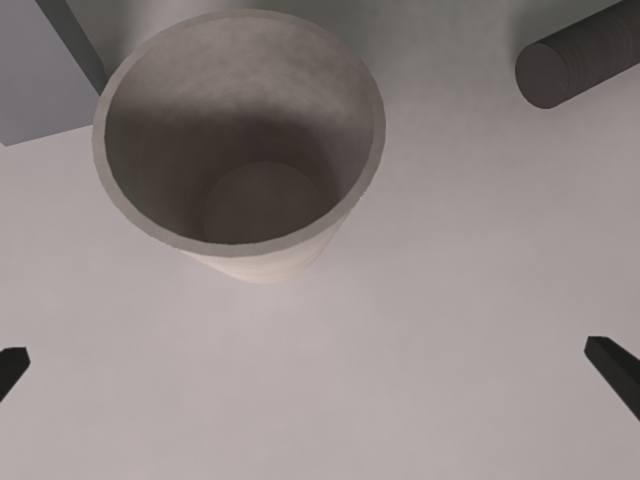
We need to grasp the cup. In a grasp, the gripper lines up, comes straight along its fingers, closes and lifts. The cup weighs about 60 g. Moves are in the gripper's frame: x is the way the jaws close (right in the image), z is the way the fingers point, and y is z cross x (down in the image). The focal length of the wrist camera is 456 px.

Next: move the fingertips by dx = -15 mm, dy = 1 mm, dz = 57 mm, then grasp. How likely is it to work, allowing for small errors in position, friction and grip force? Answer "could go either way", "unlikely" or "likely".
unlikely

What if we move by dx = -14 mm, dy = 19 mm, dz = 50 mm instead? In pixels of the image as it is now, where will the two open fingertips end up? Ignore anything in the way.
(89, 301) and (435, 295)

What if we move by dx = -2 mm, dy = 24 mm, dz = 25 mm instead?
(100, 366) and (505, 358)
